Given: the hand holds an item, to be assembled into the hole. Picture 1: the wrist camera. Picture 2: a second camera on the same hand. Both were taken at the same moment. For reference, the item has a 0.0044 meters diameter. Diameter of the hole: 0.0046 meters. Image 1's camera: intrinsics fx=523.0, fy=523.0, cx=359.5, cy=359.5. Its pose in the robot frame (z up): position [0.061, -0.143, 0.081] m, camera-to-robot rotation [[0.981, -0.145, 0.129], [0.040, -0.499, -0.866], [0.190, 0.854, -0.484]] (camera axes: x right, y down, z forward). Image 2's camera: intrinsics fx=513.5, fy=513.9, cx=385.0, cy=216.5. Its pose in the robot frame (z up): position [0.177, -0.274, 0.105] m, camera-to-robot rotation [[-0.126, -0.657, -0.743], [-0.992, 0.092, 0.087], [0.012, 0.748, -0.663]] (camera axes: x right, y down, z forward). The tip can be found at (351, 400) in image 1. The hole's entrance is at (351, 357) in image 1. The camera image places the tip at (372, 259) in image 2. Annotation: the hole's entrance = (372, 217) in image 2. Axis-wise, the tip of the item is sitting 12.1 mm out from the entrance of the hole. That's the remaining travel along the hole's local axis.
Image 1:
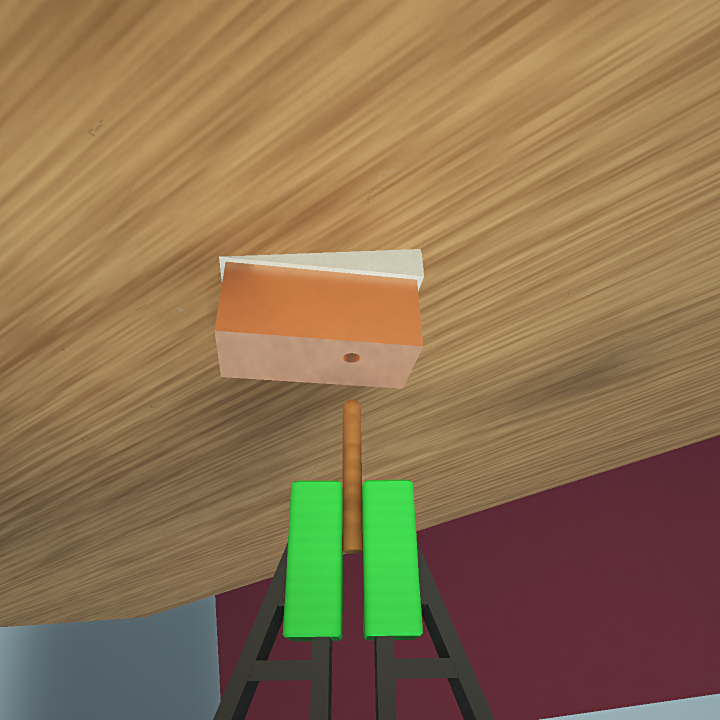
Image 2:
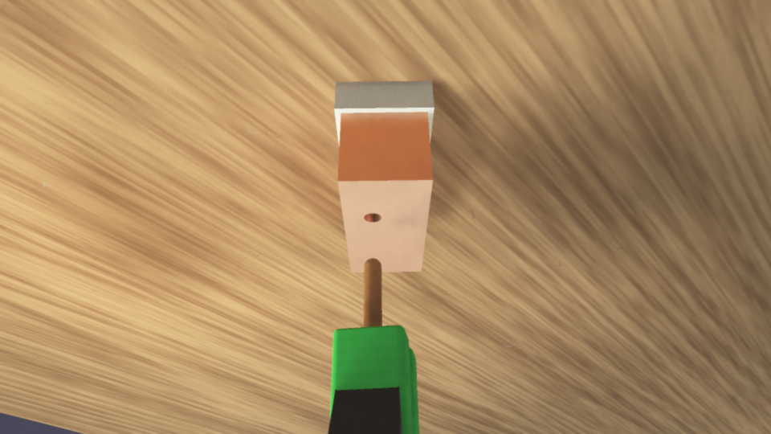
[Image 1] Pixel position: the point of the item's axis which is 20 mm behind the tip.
(352, 480)
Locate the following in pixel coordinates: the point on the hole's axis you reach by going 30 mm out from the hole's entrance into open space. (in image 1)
(352, 471)
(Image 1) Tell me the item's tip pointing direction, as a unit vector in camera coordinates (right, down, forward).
[-0.01, -0.86, 0.52]
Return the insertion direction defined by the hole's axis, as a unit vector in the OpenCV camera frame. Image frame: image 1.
[-0.01, -0.86, 0.52]
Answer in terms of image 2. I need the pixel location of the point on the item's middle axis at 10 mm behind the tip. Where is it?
(372, 296)
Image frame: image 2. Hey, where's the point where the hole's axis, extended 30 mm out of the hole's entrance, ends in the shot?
(372, 328)
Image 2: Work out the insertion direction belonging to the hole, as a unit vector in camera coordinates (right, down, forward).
[-0.01, -0.86, 0.52]
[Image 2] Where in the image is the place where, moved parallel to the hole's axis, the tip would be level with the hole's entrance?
(372, 217)
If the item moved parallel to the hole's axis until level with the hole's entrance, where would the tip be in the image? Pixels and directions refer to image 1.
(351, 357)
